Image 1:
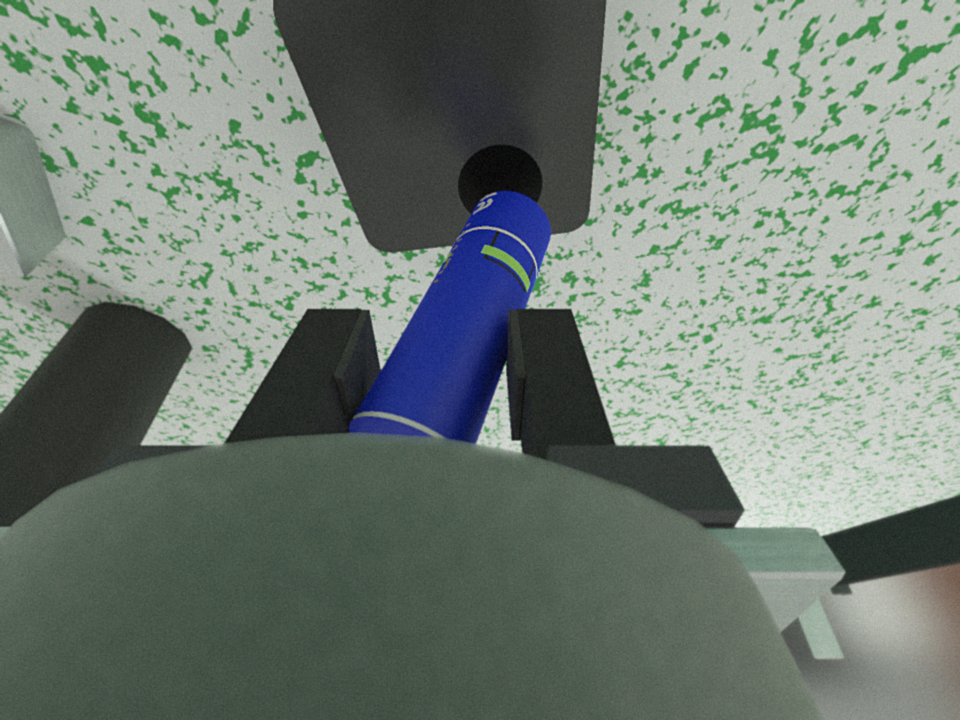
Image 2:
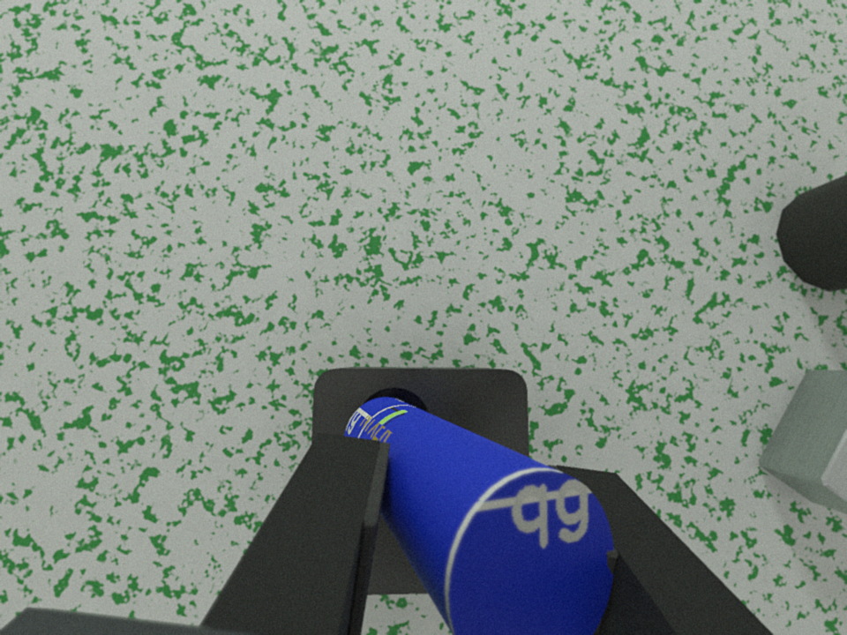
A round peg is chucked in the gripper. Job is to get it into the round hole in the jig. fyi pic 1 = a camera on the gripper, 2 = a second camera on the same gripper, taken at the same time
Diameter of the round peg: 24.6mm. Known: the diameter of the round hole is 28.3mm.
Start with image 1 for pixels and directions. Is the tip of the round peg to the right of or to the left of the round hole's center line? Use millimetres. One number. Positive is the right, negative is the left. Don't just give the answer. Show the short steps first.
Leading end at (510, 229), round hole at (500, 187)
Gap along the axis ≈ 23.5 mm
Pushed straight in, it lands at (507, 187)
Its miss has a component of 7.2 px to the right
Scale that way ≈ 3.01 px/mm
Offset = 7.2 / 3.01 = 2.4 mm
Answer: 2.4
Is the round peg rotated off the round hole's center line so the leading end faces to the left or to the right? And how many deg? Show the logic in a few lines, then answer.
Leading end at (510, 229)
50 mm back along its center line: (452, 354)
If it were straight, that would be at (520, 362)
The difference has a component of 67.6 px to the left
At about 4.35 px/mm, that's 67.6 / 4.35 = 15.5 mm
Its rear end leans asin(15.5 / 50) = 18° that way, so its leading end points to the right
Answer: Right, 18 degrees
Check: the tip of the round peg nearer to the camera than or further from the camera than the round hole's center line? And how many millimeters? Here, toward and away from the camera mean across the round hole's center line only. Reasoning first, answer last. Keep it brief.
Leading end at (510, 229), round hole at (500, 187)
Gap along the axis ≈ 23.5 mm
Pushed straight in, it lands at (507, 187)
Its miss has a component of 0.8 px further from the camera
Scale that way ≈ 2.8 px/mm
Offset = 0.8 / 2.8 = 0.3 mm
Answer: Further, 0.3 mm
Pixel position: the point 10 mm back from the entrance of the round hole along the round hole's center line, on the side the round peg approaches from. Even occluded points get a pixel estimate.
(501, 204)
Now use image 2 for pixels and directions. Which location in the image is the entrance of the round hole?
(393, 425)
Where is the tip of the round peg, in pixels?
(383, 437)
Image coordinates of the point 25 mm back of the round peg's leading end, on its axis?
(409, 459)
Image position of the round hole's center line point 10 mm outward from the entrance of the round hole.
(392, 430)
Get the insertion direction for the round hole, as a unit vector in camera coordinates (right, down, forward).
[-0.05, 0.12, 0.99]
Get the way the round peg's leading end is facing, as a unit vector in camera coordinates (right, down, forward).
[-0.36, 0.08, 0.93]
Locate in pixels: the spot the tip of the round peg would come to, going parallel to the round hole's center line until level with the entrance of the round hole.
(387, 424)
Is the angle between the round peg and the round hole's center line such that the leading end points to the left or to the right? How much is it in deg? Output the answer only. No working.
Left, 18 degrees
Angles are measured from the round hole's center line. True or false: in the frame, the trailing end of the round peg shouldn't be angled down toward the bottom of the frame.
True
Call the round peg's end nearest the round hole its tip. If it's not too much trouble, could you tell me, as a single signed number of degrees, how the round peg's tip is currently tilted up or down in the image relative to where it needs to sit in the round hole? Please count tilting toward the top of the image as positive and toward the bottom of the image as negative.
+2°
